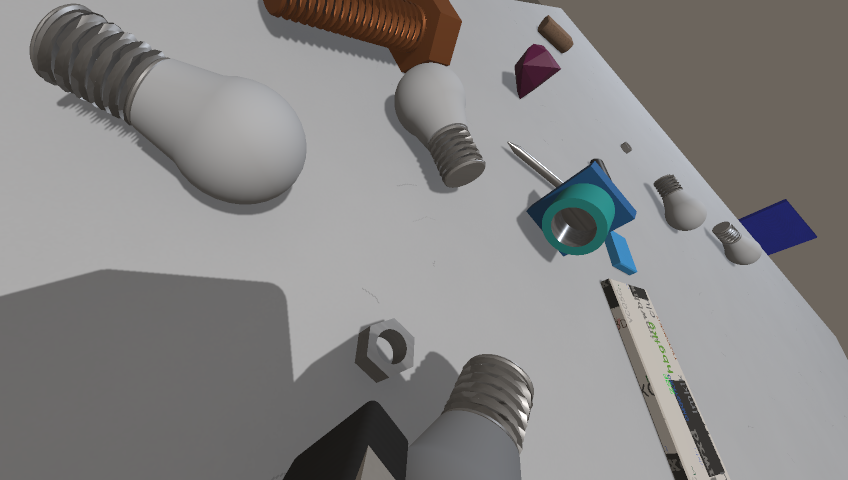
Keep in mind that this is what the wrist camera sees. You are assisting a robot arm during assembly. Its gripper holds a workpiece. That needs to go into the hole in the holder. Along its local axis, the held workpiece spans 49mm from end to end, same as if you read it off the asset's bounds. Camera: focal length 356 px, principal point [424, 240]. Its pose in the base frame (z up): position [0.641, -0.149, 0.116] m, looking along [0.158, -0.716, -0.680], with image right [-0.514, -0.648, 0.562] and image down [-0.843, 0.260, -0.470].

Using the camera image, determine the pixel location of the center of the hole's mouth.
[573, 227]

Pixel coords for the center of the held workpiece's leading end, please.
[497, 381]

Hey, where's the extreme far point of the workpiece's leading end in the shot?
[486, 401]

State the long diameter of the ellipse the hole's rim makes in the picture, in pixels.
46 px

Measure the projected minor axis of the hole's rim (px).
39 px

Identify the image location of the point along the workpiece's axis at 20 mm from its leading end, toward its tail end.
[470, 459]

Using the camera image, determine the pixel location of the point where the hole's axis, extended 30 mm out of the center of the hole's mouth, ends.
[552, 262]

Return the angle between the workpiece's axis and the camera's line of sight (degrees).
47 degrees

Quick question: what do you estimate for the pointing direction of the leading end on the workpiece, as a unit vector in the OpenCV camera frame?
[0.43, -0.39, 0.81]

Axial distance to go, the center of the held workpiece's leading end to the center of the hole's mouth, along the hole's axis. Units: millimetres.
83.9 mm

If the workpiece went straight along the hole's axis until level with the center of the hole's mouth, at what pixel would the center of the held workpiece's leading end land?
[578, 234]

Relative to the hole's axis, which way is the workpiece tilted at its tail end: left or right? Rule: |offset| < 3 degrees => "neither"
right

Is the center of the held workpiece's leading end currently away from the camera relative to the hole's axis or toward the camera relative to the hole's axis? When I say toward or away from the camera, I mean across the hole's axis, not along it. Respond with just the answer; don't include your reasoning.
away

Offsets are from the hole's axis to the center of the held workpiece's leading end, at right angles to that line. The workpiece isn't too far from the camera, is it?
Yes, it is.

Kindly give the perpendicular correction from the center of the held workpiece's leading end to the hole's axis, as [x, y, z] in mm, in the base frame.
[3.2, 0.6, 0.1]

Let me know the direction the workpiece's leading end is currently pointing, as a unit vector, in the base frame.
[0.24, -0.96, -0.13]

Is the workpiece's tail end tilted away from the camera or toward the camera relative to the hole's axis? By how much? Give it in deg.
toward, 5 degrees

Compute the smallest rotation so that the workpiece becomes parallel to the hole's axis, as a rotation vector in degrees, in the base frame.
[-7, -1, -3]

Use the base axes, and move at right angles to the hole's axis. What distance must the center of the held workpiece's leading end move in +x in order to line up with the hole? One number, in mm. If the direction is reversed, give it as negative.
3.2
